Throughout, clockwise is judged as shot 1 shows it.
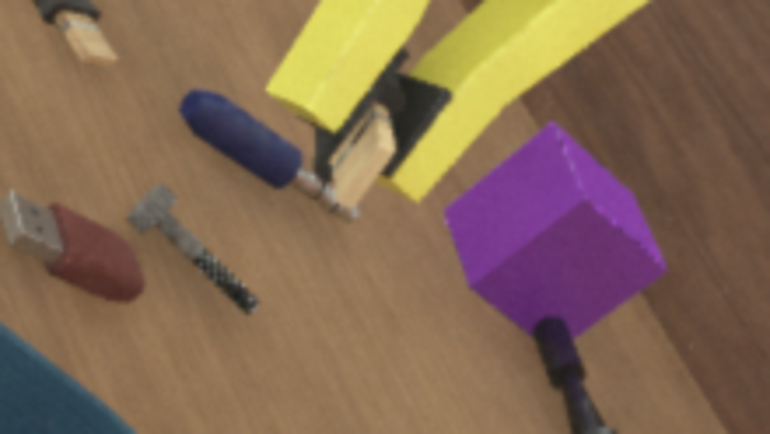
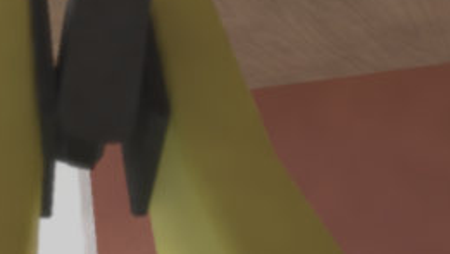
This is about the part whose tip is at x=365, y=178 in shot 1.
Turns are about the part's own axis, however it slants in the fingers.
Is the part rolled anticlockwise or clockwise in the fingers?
anticlockwise
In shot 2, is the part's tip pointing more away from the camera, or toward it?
away
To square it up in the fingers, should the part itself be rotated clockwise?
yes
